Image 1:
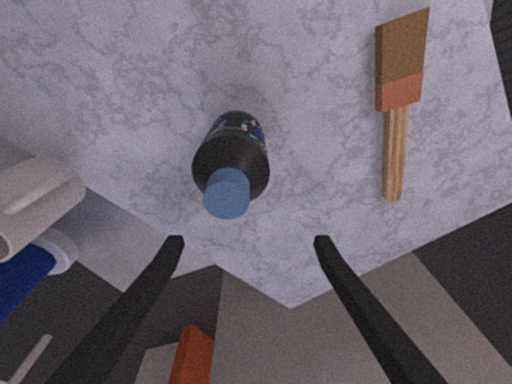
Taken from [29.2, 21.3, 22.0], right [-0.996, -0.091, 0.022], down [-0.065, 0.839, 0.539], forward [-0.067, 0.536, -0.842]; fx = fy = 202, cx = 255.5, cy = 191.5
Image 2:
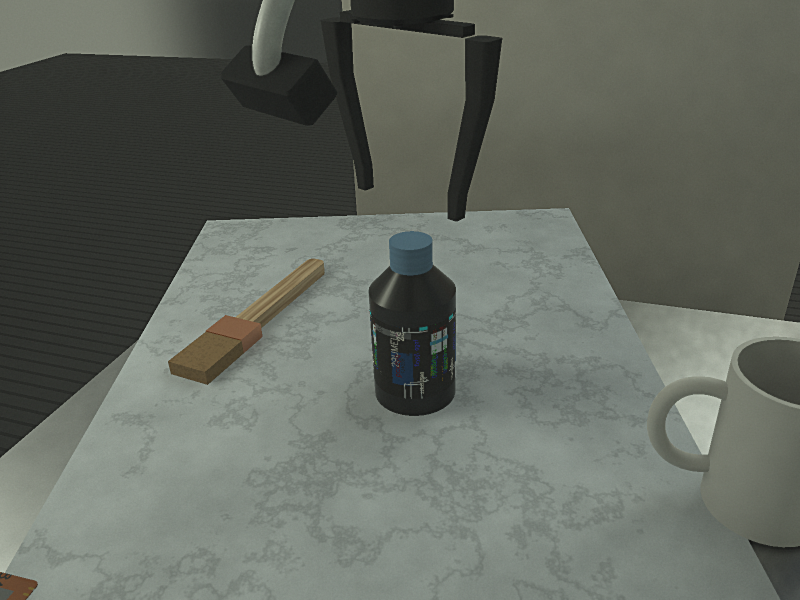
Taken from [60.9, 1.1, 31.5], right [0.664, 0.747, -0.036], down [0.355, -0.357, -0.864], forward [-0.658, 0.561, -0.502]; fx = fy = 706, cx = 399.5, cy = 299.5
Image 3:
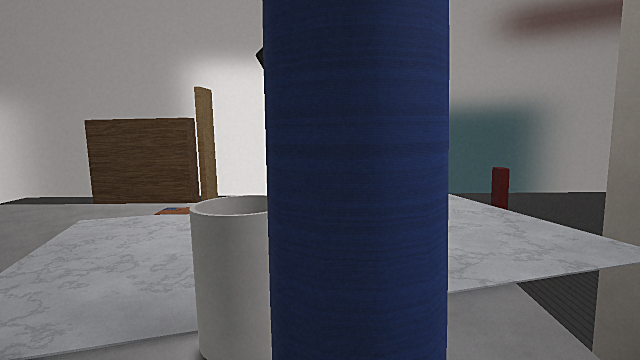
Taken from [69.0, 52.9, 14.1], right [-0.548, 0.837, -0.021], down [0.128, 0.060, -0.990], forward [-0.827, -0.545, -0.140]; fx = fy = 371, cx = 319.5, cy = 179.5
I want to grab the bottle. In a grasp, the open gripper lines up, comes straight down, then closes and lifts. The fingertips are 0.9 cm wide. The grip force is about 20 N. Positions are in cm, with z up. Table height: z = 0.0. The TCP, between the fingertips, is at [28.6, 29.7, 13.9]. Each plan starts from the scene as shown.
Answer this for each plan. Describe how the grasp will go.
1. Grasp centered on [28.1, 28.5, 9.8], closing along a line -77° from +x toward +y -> It slips out as the fingers close.
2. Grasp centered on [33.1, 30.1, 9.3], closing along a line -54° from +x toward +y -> The fingers miss it, and close on air.
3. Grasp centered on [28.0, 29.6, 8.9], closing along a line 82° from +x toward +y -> It slips out as the fingers close.
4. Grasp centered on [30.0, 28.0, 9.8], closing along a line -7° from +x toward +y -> It's held firmly, and lifts cleanly.
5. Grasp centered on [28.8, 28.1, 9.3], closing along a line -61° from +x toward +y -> It slips out of the fingers as they lift.
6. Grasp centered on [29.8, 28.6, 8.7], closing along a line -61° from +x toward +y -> It's held firmly, and lifts cleanly.
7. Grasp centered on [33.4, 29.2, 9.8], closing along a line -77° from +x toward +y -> The fingers miss it, and close on air.
